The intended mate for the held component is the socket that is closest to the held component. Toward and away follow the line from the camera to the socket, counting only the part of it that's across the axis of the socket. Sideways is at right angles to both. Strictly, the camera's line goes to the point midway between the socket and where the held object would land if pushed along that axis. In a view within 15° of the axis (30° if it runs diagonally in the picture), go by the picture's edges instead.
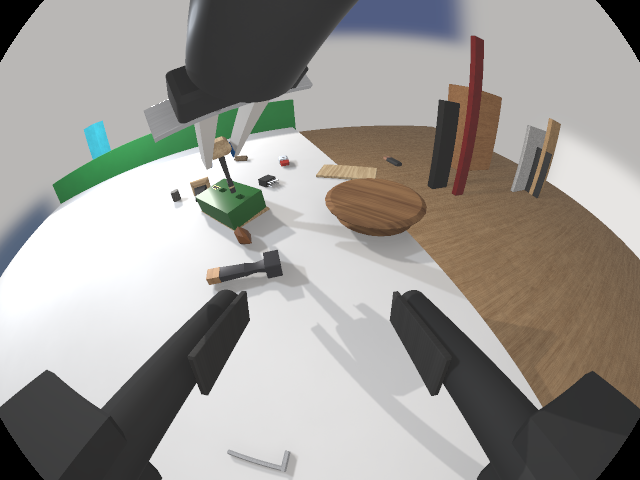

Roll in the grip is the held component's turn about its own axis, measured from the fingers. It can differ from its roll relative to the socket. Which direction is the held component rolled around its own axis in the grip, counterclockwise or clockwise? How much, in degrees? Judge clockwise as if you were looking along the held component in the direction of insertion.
Hard to tell from this view: somewhere between 50.0° clockwise and 6.0° clockwise. A closer look or another angle would help.
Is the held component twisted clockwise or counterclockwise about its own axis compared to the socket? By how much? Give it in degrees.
Hard to tell from this view: probably between 34.0° clockwise and 11.0° counterclockwise. A closer look or another angle would help.
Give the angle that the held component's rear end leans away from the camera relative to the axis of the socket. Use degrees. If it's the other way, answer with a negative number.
0.0
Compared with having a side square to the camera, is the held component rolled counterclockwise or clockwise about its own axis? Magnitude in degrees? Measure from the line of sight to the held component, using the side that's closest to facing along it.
Unclear from this view: somewhere between 14.0° clockwise and 30.0° counterclockwise. A closer look or another angle would help.
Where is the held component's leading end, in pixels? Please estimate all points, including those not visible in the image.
[233, 190]
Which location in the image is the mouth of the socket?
[240, 196]
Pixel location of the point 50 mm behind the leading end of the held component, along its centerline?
[219, 153]
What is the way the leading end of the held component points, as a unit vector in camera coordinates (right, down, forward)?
[0.11, 0.72, 0.68]
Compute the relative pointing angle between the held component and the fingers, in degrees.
53.7°
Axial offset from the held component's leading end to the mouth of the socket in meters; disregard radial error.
0.0107 m
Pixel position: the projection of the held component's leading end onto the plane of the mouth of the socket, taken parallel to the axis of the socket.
[235, 198]
